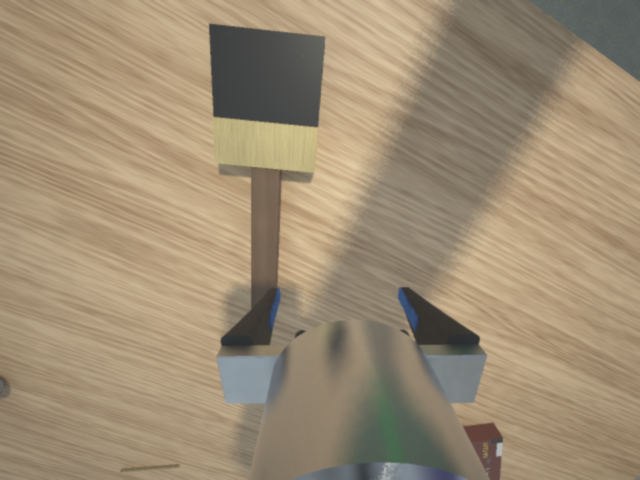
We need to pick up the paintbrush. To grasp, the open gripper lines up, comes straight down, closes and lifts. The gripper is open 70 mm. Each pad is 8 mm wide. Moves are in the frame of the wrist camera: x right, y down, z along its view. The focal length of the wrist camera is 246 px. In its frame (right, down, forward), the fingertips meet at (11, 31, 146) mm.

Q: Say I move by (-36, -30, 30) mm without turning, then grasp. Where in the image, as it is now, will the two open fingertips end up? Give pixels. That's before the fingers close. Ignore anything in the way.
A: (237, 243) and (334, 242)

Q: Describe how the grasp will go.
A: It's held firmly, and lifts cleanly.

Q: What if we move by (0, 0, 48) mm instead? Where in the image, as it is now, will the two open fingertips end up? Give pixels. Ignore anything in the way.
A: (289, 280) and (378, 279)

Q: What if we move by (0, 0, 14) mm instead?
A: (283, 288) and (391, 287)

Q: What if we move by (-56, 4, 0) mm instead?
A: (186, 300) and (303, 299)
